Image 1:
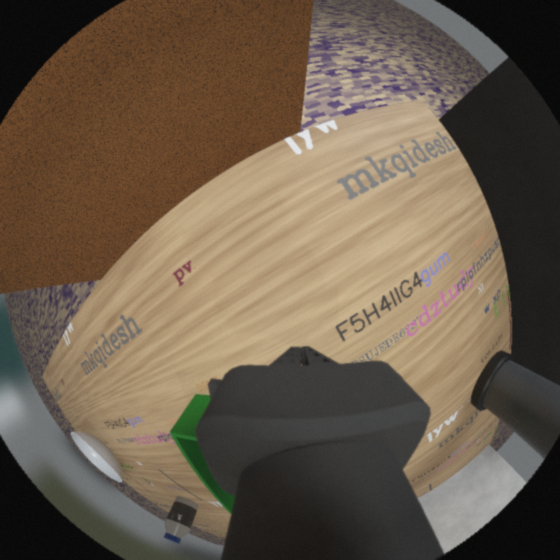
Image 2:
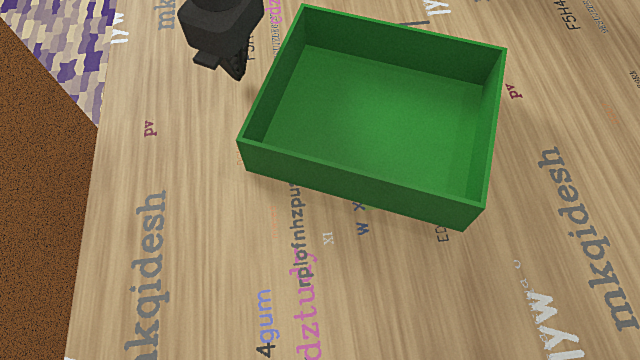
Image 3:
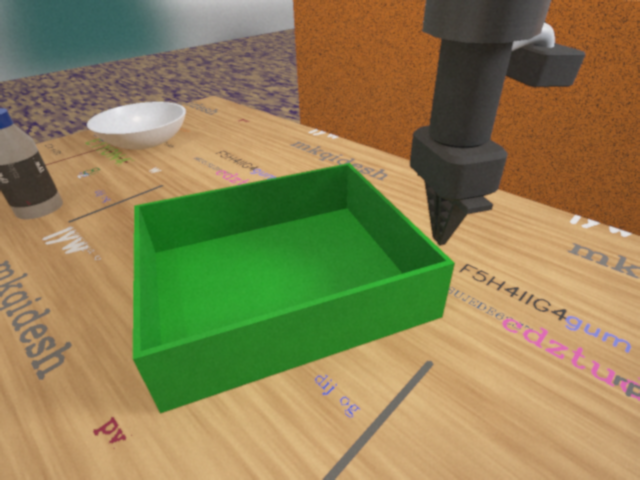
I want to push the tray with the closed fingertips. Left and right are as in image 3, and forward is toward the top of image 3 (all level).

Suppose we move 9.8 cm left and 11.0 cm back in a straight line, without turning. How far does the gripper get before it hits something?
About 3.9 cm
